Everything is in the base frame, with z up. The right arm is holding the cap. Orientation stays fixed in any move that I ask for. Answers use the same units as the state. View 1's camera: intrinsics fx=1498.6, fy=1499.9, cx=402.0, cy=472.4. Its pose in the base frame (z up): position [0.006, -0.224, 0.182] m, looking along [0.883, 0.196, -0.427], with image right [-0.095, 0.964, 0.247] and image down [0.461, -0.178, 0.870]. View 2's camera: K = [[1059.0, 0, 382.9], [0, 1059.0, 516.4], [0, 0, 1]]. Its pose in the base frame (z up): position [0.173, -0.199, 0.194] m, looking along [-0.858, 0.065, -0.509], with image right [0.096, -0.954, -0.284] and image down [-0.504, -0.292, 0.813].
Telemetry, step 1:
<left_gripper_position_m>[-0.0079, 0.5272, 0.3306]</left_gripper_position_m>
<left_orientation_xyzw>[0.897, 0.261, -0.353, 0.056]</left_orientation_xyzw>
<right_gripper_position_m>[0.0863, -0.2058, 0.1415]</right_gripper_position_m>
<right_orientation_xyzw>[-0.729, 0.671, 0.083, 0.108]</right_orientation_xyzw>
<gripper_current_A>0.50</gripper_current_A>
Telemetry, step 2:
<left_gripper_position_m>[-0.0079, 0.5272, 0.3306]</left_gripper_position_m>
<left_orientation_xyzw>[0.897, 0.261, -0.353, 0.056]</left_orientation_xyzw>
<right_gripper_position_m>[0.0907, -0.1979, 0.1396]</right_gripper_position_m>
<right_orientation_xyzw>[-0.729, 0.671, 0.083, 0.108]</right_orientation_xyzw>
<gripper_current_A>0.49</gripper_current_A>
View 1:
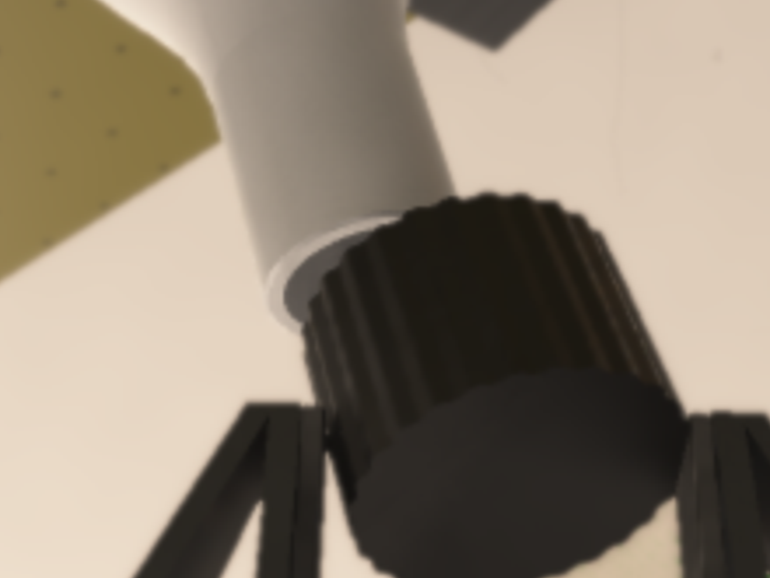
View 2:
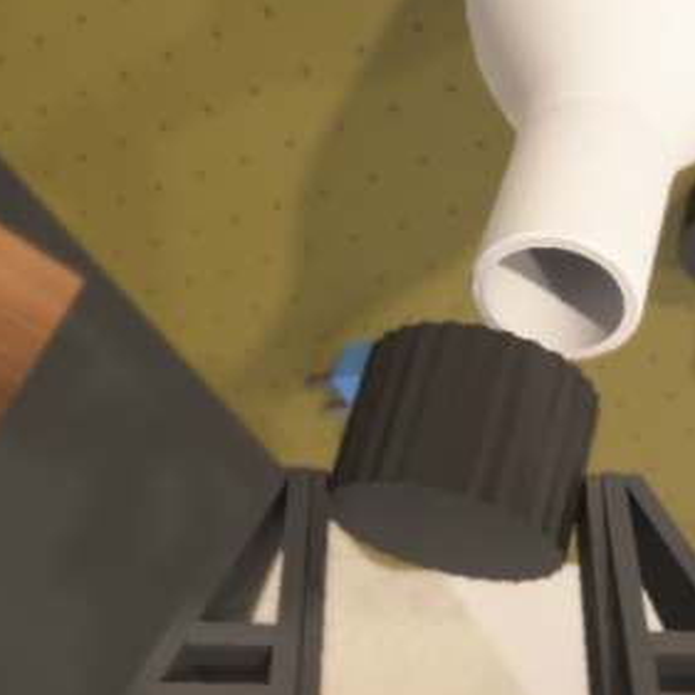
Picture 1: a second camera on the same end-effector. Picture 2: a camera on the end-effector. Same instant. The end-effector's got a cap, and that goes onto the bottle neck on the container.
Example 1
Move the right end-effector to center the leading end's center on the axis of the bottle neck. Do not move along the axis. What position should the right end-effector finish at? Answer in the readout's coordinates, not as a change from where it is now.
[0.0963, -0.2020, 0.1396]
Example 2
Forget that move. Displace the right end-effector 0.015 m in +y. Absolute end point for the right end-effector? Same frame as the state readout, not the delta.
[0.0907, -0.1829, 0.1396]
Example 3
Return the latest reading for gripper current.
0.49 A
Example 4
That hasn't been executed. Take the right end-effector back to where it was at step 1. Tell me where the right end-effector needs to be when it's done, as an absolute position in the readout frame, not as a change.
[0.0863, -0.2058, 0.1415]
